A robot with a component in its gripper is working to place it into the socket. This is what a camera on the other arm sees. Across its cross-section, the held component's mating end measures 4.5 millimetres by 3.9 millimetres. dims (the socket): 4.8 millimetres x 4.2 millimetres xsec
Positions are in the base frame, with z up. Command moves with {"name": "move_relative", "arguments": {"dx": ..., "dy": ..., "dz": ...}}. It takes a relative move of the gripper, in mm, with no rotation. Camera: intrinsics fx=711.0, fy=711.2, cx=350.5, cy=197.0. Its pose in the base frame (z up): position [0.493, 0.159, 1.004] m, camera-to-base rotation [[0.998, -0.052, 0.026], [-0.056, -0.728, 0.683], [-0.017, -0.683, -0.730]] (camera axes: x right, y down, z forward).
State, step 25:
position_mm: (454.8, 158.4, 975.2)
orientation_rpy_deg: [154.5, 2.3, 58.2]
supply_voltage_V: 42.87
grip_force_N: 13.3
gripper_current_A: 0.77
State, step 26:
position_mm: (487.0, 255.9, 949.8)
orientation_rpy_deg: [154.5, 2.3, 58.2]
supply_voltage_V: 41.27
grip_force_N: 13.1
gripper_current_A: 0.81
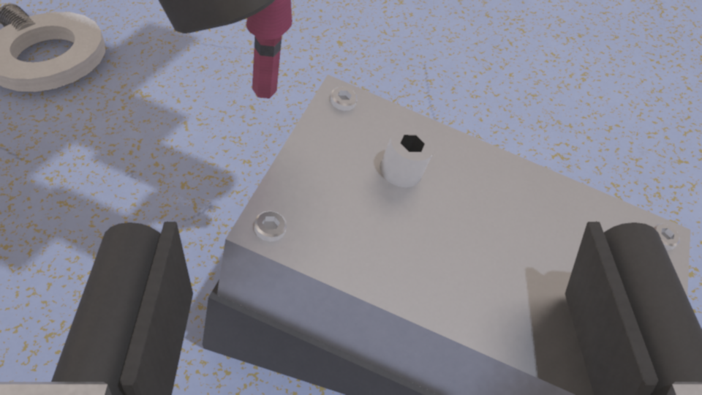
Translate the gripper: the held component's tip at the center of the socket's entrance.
{"name": "move_relative", "arguments": {"dx": 26.2, "dy": -7.9, "dz": -7.3}}
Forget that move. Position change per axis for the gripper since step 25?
(32.2, 97.5, -25.4)
